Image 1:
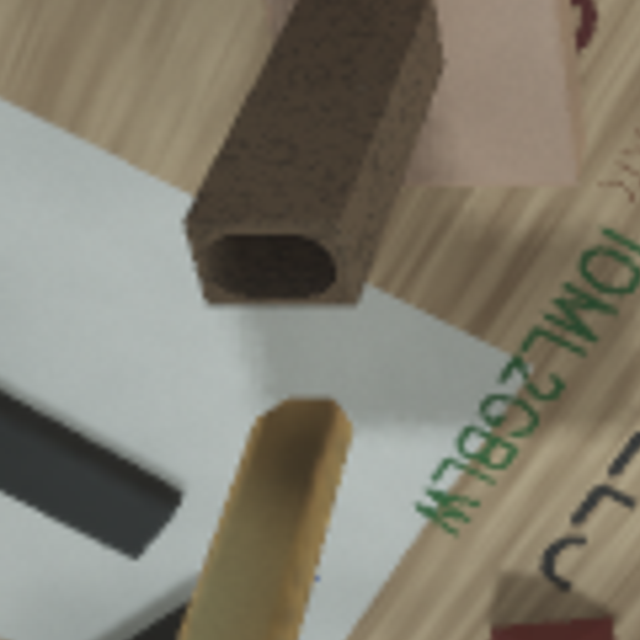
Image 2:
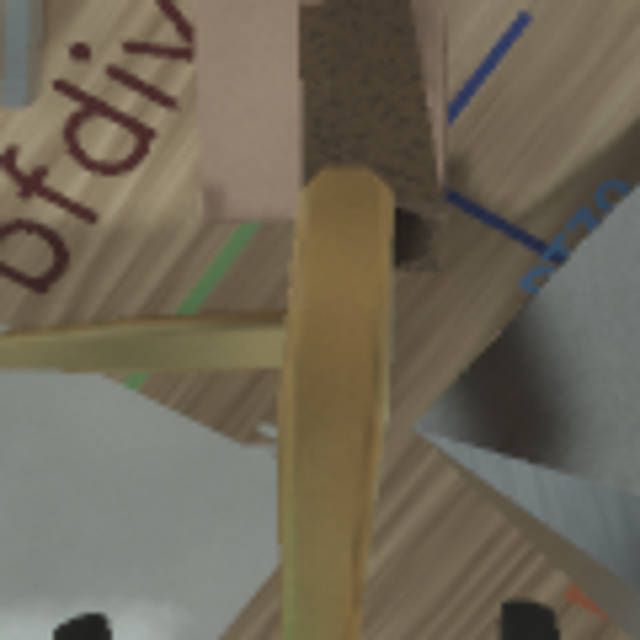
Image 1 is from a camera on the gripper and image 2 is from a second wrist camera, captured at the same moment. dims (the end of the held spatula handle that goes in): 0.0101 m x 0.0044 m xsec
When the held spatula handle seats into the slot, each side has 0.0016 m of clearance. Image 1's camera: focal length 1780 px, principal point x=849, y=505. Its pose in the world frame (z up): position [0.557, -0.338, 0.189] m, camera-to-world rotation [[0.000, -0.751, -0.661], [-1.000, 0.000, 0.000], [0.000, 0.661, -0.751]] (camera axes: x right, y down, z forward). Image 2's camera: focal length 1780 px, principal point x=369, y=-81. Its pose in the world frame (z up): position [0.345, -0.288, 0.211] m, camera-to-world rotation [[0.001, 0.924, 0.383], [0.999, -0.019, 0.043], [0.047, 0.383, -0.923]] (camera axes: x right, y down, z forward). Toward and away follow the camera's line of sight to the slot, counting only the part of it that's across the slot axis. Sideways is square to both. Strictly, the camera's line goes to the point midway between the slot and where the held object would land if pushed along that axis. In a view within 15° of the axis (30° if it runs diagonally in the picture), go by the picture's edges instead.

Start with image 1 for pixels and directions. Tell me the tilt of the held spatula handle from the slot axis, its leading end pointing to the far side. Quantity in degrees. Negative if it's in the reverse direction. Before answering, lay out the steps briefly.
Leading end at x=309, y=408
30 mm back along its center line: x=252, y=594
If it were straight, that would be at x=233, y=615
The difference has a component of 24.0 px to the near side
At about 7.67 px/mm, that's 24.0 / 7.67 = 3.1 mm
Its tail end leans asin(3.1 / 30) = 6° that way, so its leading end points to the far side
Answer: 6
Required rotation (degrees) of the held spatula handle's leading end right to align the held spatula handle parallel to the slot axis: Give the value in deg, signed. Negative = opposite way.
1
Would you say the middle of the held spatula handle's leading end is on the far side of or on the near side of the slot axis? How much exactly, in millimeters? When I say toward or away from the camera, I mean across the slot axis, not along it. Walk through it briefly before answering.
Image 1: leading end at x=309, y=408, slot at x=270, y=266
Image 2: leading end at x=347, y=177, slot at x=373, y=238
Let g be the gap along the axis, d the offset away from image 1's camera, and s the offset to the right in image 1
s ≈ 8.6 mm
In image 1 it looks 11.7 mm out along the axis: 0.61 g + 0.79 d - 0.03 s = 11.7
In image 2 it looks -6.7 mm out along the axis: 0.54 g - 0.71 d - 0.45 s = -6.7
Solving: g = 7.3 mm, d = 9.5 mm
Answer: Far side, 9.5 mm
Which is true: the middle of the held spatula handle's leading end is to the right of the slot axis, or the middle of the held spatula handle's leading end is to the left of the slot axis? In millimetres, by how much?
Right, 8.6 mm
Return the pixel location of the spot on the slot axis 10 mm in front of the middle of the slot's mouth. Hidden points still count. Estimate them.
x=245, y=324
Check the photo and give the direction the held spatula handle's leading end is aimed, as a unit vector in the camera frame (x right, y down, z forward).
[-0.07, -0.60, 0.80]
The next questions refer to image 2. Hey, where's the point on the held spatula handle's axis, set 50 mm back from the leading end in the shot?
x=325, y=533
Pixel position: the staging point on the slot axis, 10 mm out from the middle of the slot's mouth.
x=377, y=288
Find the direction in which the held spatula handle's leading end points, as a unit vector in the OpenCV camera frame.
[0.03, -0.46, 0.89]
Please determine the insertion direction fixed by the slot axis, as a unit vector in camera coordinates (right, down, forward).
[-0.05, -0.38, 0.92]
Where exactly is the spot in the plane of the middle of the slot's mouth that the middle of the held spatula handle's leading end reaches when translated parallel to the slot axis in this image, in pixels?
x=345, y=143
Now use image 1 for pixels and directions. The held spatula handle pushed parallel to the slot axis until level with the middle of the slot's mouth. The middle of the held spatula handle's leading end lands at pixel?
x=325, y=365
